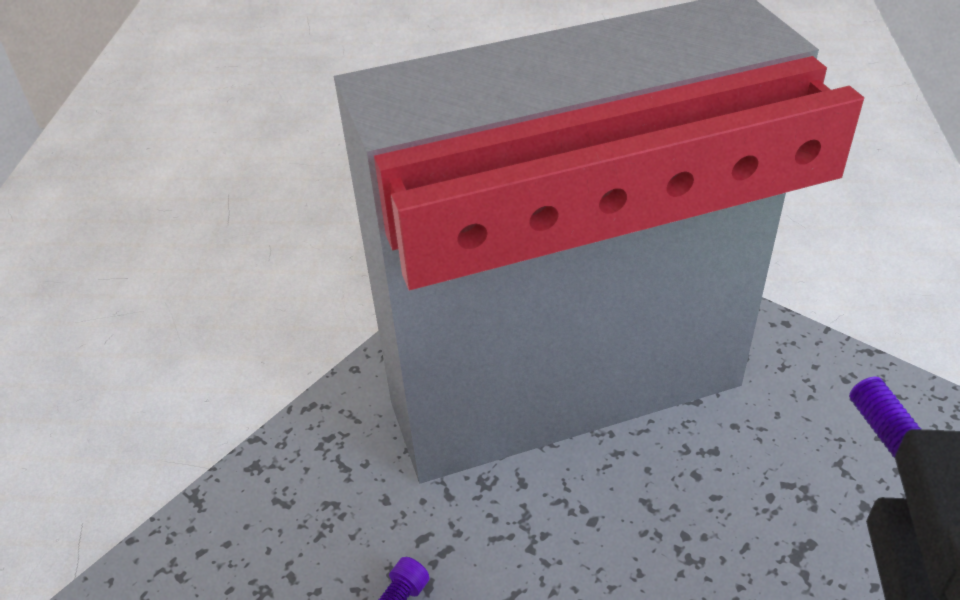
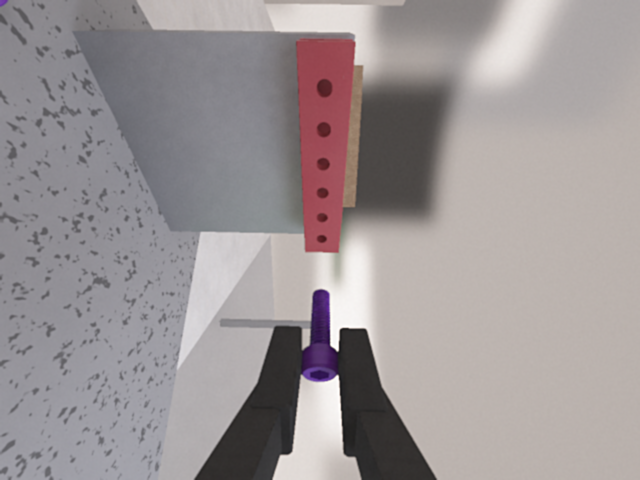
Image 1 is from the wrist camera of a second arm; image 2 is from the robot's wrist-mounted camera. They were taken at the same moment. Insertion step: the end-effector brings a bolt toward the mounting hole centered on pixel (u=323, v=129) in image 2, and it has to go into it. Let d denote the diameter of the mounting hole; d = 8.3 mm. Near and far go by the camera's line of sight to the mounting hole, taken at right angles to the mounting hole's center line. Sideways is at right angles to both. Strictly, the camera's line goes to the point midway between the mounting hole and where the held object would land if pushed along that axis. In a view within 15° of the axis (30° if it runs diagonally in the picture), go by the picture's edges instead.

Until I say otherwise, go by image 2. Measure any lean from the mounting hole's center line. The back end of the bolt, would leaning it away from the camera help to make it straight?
Yes

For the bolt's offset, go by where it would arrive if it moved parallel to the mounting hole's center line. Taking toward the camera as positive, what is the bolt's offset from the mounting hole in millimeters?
-42.3 mm
